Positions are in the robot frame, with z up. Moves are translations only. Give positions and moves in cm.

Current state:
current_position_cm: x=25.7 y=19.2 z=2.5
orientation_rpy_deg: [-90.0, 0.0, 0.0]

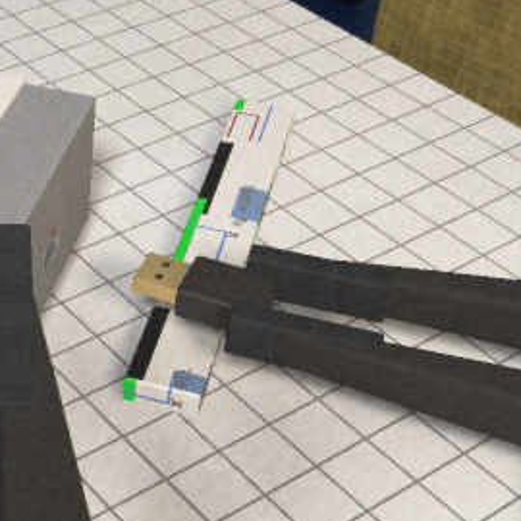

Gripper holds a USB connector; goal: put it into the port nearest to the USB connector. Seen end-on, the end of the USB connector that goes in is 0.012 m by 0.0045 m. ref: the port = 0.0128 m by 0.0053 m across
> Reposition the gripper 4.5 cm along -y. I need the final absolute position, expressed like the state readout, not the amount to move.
x=25.7 y=14.7 z=2.5
